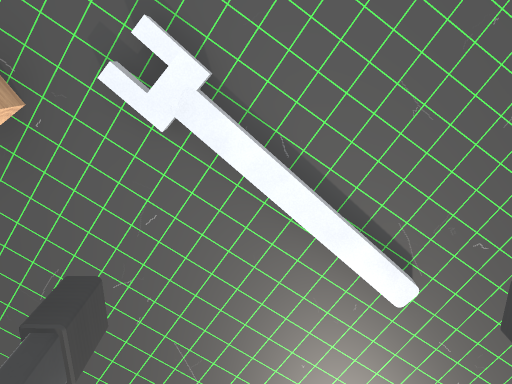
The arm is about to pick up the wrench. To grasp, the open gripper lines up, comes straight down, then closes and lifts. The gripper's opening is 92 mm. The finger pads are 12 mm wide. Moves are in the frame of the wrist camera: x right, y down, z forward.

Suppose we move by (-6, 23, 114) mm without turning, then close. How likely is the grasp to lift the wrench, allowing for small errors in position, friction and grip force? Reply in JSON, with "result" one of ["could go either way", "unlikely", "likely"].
{"result": "unlikely"}
